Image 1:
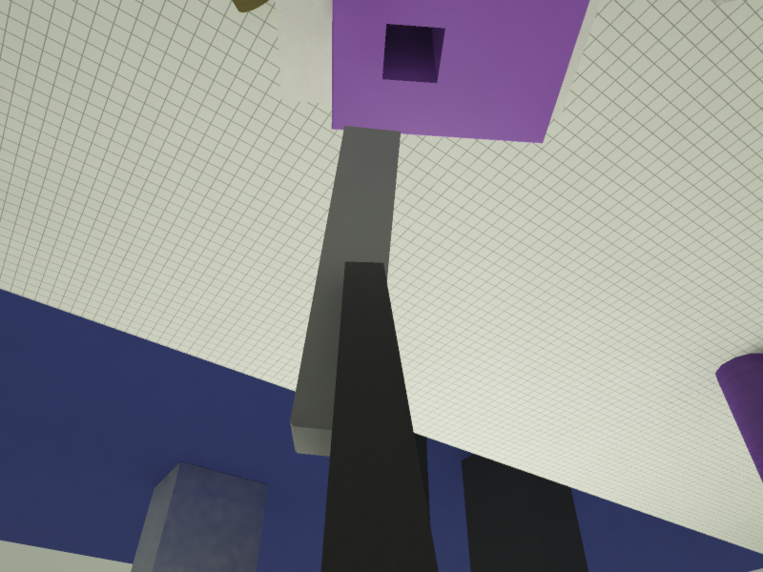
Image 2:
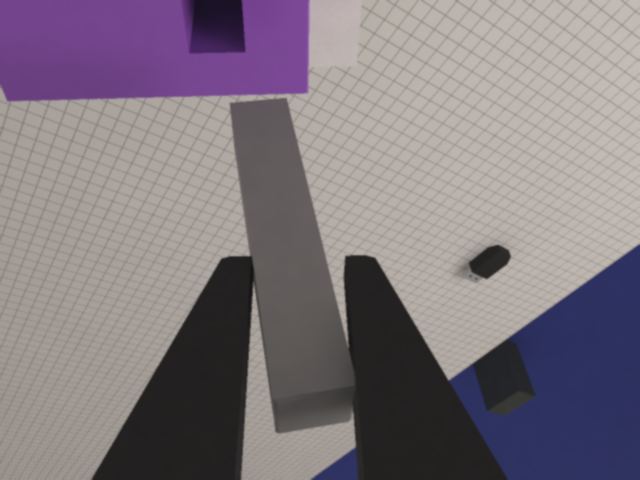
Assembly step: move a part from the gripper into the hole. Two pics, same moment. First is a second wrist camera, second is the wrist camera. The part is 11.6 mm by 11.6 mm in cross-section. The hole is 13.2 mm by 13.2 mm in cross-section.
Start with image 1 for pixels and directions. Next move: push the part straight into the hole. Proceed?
Not yet. Swing the part's rear end 4 deg right and 5 deg towards the camera, pivoting on its leading end. Move the part 9.2 mm right and 8.4 mm towards the camera. Then slide it straight in.
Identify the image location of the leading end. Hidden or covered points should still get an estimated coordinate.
(371, 149)
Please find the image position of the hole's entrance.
(412, 54)
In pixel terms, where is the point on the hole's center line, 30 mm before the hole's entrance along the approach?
(416, 127)
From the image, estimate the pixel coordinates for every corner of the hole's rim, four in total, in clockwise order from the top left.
(386, 23), (445, 28), (437, 83), (382, 79)
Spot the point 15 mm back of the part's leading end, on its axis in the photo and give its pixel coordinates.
(364, 199)
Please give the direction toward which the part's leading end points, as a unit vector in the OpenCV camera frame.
[0.08, -0.80, 0.59]
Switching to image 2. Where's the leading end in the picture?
(259, 121)
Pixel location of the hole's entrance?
(214, 26)
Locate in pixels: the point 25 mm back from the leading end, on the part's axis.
(275, 208)
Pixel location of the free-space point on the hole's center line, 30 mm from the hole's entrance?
(209, 102)
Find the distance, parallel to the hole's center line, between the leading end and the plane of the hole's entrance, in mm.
24.9 mm
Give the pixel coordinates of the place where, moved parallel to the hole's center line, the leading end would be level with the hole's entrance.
(257, 59)
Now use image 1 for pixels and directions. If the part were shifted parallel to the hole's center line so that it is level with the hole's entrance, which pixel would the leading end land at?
(374, 88)
